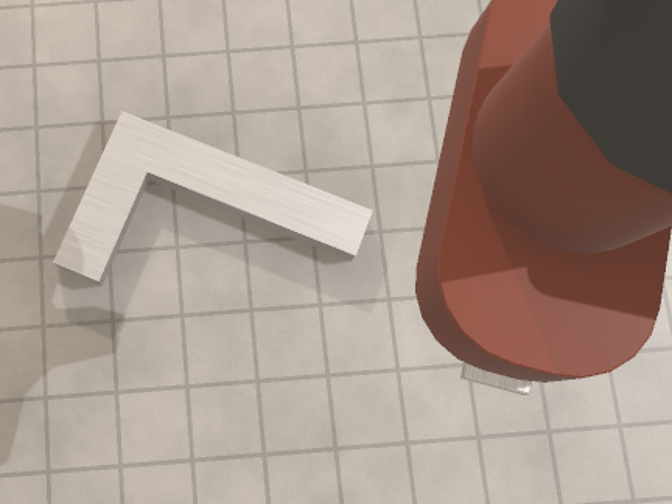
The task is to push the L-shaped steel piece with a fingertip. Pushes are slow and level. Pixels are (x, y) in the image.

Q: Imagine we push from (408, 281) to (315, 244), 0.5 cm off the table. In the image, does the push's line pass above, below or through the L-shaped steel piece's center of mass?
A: Through it

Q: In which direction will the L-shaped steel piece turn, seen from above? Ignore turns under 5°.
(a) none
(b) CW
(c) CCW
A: a
